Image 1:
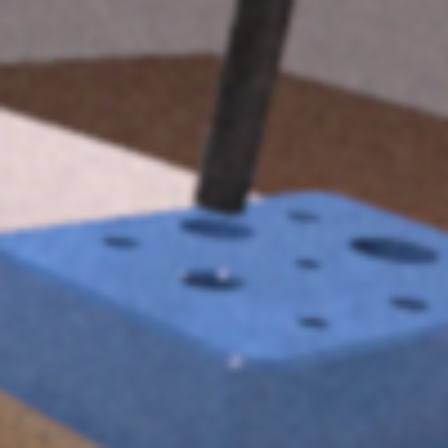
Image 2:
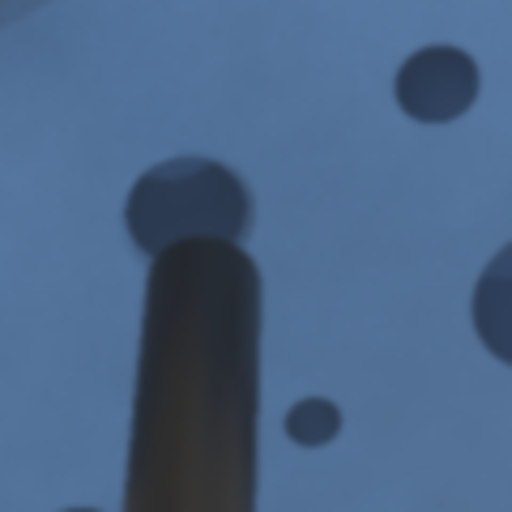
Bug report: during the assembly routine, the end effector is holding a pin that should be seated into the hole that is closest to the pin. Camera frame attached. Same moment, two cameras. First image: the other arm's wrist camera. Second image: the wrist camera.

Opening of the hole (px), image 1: [211, 279]
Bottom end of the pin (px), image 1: [218, 205]
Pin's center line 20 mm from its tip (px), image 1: [241, 106]
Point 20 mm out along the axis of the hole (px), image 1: [222, 179]
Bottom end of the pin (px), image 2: [203, 286]
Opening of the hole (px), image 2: [186, 215]
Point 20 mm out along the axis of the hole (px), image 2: [205, 314]
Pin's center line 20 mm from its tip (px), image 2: [195, 413]
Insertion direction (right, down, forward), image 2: [-0.11, -0.43, 0.90]
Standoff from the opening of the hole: 14.8 mm
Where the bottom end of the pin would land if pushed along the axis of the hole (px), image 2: [189, 214]
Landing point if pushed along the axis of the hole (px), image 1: [210, 279]

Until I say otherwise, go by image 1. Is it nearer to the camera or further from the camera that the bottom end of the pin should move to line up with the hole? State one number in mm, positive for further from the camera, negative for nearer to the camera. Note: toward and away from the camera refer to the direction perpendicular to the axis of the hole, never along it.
-0.3

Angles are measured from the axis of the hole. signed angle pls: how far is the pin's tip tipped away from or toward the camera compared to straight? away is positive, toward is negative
+5.7°

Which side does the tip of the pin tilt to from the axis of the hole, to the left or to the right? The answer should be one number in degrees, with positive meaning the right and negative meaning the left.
-6.2

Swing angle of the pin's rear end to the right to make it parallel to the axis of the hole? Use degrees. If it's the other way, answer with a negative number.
-6.2
